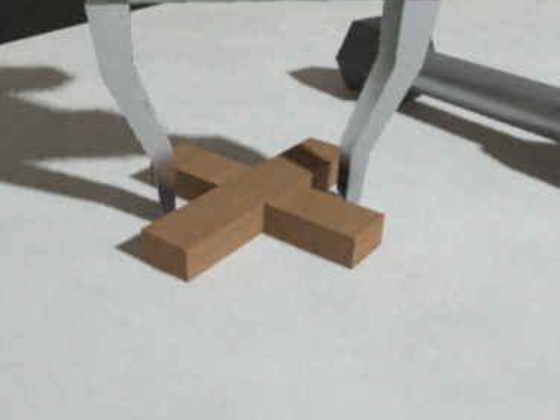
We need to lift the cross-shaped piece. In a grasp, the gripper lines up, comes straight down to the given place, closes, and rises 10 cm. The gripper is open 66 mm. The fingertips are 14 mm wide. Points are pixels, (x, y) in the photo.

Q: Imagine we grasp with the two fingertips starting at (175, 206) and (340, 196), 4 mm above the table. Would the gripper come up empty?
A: No.
